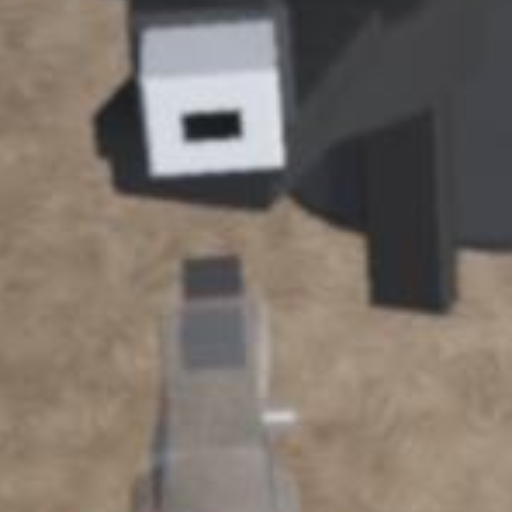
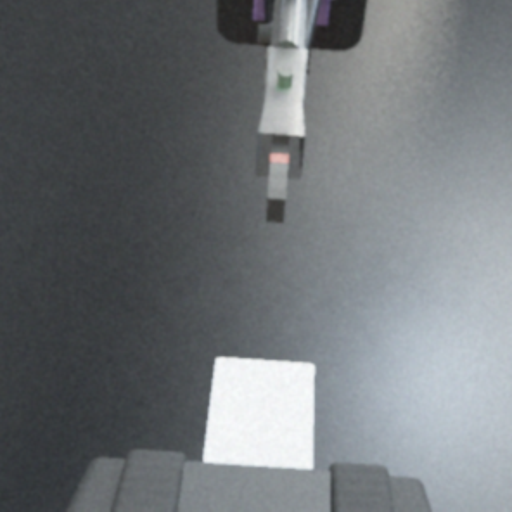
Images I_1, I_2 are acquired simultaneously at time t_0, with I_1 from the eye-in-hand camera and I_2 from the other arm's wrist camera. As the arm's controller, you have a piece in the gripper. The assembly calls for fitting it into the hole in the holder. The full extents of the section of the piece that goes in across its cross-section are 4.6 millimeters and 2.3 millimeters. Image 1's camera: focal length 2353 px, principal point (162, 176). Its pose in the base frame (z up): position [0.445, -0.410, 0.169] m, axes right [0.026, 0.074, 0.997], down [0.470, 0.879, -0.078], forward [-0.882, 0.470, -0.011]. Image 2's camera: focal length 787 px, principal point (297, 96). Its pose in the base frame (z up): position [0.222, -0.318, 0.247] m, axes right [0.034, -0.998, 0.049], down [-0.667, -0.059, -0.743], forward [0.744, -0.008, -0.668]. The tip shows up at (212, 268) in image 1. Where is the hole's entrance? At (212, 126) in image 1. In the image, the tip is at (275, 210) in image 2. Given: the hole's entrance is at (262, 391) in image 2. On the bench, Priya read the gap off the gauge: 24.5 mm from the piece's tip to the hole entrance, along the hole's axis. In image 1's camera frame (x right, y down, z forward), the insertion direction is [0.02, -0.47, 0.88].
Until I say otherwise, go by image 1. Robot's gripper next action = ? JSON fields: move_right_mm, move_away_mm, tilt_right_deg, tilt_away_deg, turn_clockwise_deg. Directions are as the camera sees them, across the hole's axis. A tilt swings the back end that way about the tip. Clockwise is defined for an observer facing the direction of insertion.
{"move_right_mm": 0.0, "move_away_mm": 0.0, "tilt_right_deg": 0, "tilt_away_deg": 0, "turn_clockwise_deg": 0}
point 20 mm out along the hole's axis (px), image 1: (212, 239)
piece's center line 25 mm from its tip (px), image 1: (213, 451)
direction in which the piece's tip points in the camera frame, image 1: [0.02, -0.47, 0.88]
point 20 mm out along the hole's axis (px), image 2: (273, 238)
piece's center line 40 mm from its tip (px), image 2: (288, 29)
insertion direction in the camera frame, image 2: [-0.03, 0.63, -0.77]
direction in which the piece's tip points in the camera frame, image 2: [-0.03, 0.63, -0.77]
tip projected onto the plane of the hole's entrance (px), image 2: (262, 391)
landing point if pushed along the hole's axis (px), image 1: (212, 126)
